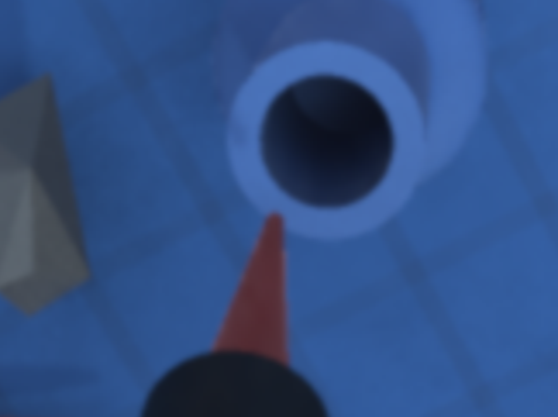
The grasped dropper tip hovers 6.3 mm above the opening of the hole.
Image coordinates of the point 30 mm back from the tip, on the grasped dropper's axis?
(245, 382)

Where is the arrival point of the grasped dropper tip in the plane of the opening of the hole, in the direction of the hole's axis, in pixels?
(280, 204)

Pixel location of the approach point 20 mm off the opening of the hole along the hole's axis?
(311, 190)

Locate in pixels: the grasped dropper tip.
(275, 220)

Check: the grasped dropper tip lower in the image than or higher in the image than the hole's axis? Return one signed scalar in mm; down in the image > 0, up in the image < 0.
+5.9

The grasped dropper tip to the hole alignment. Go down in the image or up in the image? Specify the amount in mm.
up, 5.9 mm

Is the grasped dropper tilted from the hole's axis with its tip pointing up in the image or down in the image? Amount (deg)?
up, 11°

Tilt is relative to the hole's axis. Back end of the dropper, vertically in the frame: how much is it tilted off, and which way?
11°, down

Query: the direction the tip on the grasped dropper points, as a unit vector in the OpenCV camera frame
[0.00, -0.54, 0.84]

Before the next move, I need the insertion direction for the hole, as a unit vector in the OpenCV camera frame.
[0.00, -0.37, 0.93]

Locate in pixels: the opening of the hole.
(326, 142)

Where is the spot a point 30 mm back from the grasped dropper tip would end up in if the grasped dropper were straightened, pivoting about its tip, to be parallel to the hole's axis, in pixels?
(240, 313)
